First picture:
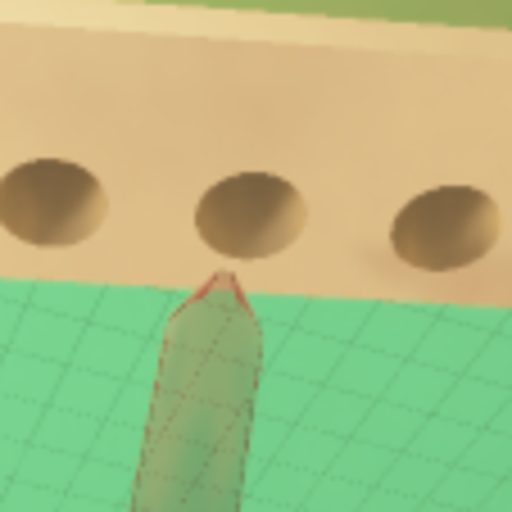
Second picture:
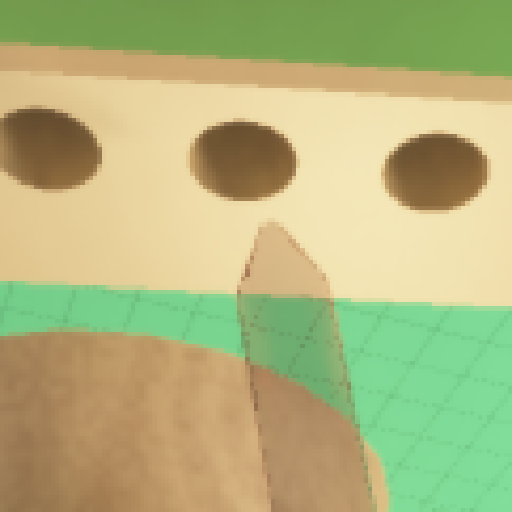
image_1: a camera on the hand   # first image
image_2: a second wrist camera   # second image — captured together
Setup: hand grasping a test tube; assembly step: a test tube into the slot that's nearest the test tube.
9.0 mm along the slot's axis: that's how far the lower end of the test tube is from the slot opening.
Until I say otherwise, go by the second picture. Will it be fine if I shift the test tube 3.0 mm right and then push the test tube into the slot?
Not yet. That move goes the wrong way. Swing the test tube's tail end 9° left and 2° towards the camera, pivoting on its leading end. Shift the test tube 3.0 mm left. Then guide it straight in.
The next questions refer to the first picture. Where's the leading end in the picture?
(224, 279)
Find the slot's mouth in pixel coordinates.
(250, 217)
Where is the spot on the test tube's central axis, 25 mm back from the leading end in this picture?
(191, 469)
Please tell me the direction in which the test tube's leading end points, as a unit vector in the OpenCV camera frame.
[0.14, -0.77, 0.62]
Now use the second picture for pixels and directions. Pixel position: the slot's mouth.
(242, 162)
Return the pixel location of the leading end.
(270, 228)
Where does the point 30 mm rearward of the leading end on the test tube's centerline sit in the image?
(319, 486)
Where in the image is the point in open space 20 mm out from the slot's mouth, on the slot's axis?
(237, 313)
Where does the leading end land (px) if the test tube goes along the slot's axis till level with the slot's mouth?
(272, 163)
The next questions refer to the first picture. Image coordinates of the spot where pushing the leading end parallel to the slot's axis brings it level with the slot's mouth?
(220, 215)
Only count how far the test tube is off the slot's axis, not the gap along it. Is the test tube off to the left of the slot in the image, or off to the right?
It's off to the left.
